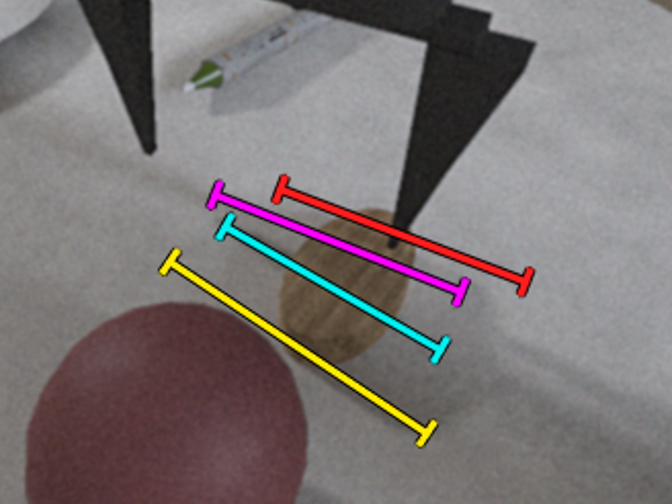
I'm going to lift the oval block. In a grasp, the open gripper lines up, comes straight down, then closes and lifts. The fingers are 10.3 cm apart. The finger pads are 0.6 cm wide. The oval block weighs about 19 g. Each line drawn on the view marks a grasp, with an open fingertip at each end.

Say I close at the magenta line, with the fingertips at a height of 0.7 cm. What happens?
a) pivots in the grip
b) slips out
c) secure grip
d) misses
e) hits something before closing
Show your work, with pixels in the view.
Open fingertips: [215, 195] and [461, 292]
Way in: clear.
The fingers overlap it by 0.9 cm from their tips.
Width at the pads: 3.4 cm
Once gripped, the pads press on it about 20° from head-on.
Weight: about 19 g
Center of mass: [348, 280], 1.6 cm horizontally from the middle of where it's gripped
The pads can hold that.
Answer: c
